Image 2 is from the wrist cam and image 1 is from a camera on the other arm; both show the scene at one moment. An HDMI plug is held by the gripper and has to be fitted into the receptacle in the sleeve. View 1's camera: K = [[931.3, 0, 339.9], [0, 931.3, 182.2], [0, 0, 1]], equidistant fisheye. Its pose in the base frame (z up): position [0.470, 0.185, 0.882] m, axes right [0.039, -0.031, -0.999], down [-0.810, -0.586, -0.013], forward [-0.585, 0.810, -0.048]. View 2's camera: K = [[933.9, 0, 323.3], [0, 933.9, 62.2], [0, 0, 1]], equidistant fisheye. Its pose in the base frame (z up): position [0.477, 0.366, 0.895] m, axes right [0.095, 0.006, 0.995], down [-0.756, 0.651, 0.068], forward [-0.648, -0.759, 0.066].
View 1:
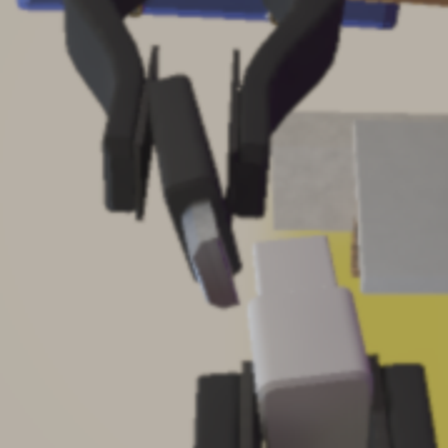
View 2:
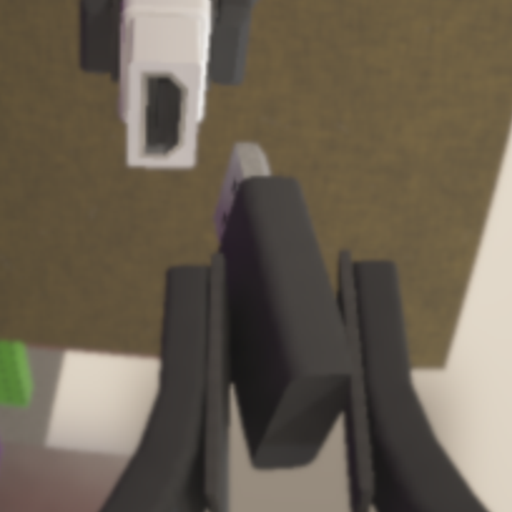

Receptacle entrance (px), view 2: (163, 117)
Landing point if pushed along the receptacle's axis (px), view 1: (217, 320)
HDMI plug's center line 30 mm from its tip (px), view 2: (287, 366)
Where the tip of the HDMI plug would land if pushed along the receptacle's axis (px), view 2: (236, 139)

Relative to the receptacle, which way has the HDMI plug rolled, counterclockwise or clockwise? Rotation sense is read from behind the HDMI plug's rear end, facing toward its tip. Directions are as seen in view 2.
Clockwise
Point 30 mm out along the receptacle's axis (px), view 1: (271, 154)
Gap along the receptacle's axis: 8.1 mm

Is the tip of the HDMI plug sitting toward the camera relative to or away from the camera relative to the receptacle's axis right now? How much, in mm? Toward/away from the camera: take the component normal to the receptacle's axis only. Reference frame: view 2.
Away, 4.8 mm

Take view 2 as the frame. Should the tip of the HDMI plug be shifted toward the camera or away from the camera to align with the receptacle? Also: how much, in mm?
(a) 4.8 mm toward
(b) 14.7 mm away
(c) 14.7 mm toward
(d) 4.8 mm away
a

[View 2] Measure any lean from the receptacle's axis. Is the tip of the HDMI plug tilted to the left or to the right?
The tip is tilted to the left.

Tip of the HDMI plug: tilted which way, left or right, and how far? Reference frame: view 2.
6° to the left
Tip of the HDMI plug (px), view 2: (240, 180)

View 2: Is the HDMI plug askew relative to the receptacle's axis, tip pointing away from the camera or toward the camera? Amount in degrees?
0°
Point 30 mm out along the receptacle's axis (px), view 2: (165, 292)
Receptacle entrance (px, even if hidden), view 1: (293, 291)

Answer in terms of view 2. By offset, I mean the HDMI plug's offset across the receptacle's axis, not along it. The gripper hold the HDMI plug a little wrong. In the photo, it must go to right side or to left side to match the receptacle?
Left side
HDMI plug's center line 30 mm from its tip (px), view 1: (186, 151)
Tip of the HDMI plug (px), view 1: (214, 277)
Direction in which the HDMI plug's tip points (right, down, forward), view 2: [-0.23, -0.61, 0.75]
